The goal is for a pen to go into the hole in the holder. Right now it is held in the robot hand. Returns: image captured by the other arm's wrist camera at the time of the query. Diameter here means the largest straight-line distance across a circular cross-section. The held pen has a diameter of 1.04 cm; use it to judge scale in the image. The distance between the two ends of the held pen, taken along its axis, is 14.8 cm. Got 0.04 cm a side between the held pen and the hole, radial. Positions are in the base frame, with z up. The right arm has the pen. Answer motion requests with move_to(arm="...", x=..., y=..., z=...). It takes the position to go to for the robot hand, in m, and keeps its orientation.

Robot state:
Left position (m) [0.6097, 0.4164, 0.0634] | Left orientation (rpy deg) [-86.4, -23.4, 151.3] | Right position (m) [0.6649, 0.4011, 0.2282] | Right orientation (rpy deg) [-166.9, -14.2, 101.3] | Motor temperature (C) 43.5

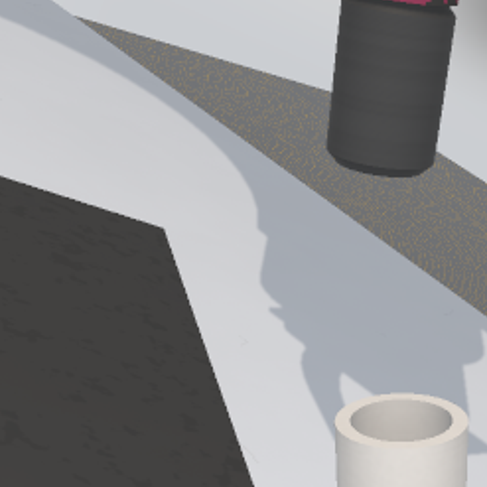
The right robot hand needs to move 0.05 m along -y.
move_to(arm="right", x=0.6649, y=0.3511, z=0.2282)
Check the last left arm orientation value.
[-86.4, -23.4, 151.3]
